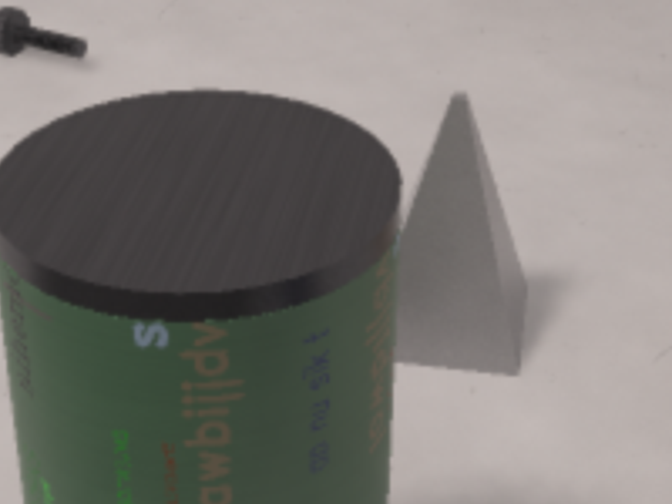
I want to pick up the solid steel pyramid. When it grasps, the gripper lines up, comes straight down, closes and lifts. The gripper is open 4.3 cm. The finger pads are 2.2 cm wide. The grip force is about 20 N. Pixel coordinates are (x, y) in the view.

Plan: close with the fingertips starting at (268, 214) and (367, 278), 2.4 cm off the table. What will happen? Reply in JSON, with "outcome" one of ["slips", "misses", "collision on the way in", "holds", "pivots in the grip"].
{"outcome": "collision on the way in"}
